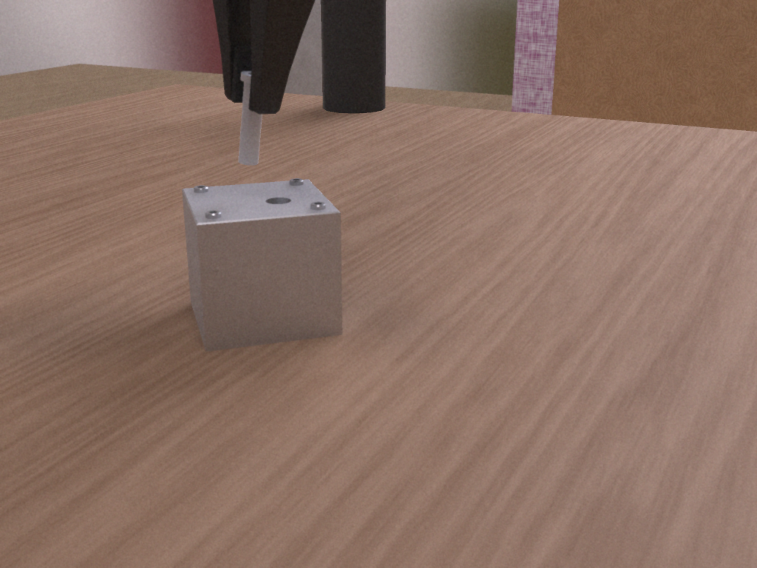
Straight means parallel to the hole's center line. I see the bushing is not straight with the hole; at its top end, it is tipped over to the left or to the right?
It is tipped to the right.
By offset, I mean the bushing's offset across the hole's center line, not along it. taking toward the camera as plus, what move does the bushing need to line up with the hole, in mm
+6 mm
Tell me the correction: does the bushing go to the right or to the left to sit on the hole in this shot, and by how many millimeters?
To the right, 9 millimeters
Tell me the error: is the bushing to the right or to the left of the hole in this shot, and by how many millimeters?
To the left, 9 millimeters
